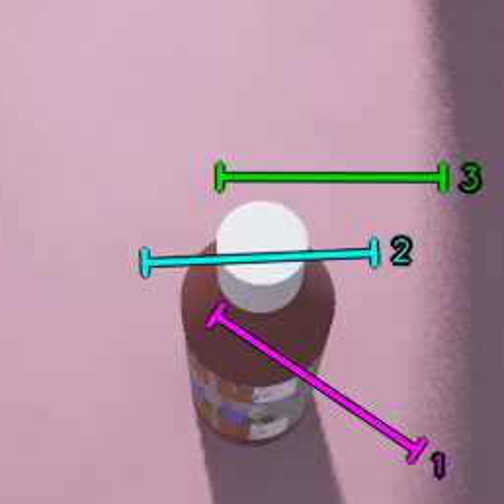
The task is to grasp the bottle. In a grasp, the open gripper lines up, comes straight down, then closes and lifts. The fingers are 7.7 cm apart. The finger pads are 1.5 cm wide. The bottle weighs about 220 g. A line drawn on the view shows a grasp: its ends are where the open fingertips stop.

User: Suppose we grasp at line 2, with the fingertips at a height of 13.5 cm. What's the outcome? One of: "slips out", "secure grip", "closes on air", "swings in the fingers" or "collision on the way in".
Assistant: secure grip
